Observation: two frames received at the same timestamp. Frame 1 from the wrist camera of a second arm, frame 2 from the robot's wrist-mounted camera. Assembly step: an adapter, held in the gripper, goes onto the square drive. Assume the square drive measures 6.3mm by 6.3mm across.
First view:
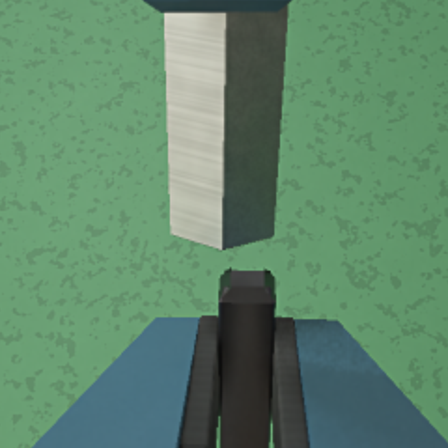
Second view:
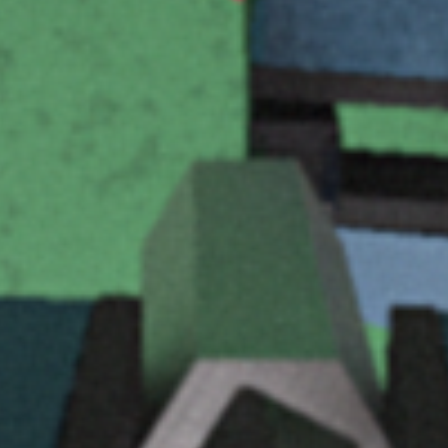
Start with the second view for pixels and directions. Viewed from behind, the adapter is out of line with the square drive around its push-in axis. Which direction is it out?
Clockwise
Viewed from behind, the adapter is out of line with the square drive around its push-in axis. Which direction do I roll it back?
Counterclockwise
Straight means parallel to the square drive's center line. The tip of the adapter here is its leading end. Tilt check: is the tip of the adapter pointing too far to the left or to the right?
left
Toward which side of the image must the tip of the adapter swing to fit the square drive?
Right
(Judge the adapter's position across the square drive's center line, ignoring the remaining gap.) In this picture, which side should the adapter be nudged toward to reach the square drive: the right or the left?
It should be nudged toward the right.
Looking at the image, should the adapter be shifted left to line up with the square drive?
No
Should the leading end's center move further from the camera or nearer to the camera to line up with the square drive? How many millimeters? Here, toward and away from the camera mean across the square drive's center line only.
Nearer, 2.6 mm
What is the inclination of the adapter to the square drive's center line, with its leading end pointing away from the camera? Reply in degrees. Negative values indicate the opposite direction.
1
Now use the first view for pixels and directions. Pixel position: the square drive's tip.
[247, 278]
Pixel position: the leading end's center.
[222, 224]
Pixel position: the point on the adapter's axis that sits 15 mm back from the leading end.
[225, 86]
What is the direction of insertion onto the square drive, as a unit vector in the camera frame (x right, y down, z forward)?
[-0.01, 0.82, 0.57]
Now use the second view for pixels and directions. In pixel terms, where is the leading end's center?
[242, 241]
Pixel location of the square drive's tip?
[293, 175]
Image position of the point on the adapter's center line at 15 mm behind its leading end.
[251, 330]
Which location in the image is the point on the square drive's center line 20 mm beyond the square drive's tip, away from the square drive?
[303, 290]
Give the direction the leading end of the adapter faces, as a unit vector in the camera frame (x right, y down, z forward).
[-0.02, -0.39, 0.92]
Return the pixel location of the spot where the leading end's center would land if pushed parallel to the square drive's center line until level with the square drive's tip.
[242, 215]
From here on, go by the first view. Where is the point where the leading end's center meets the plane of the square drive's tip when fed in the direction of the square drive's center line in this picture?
[223, 264]
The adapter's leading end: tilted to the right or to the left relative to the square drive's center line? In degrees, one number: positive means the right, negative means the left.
-1
